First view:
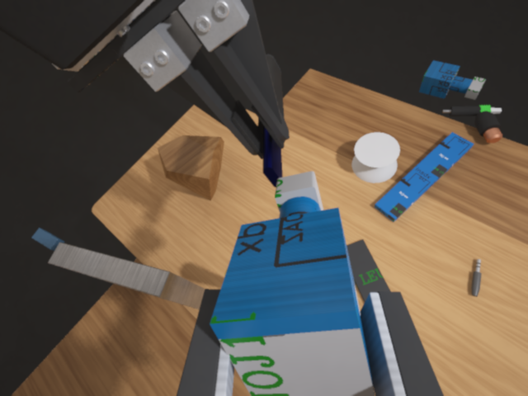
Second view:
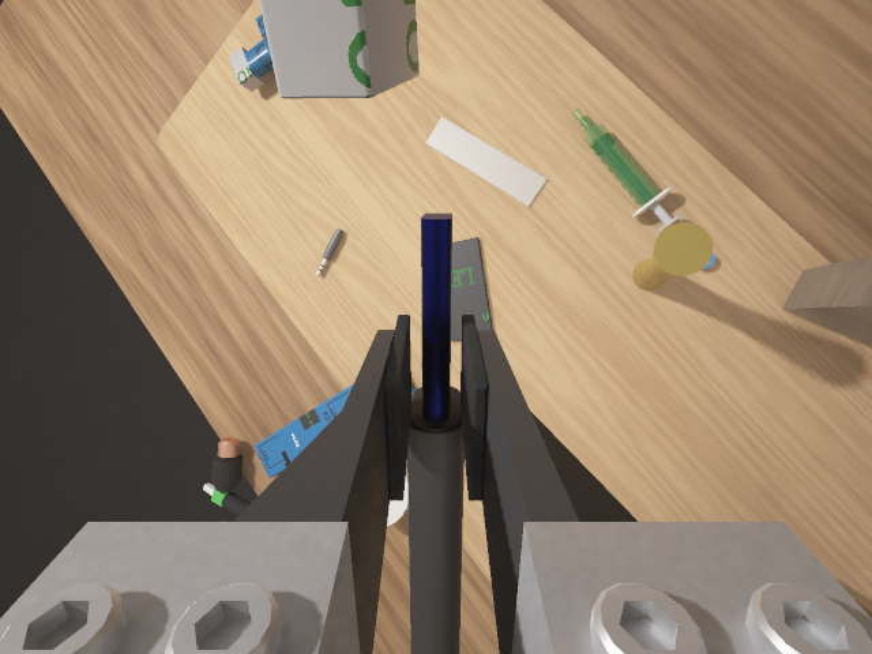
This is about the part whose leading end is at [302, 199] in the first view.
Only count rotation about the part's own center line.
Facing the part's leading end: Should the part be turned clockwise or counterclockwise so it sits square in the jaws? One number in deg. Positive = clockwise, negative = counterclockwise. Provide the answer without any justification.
-16.8
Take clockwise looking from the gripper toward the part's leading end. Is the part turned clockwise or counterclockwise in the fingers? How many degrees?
counterclockwise, 16.8 degrees
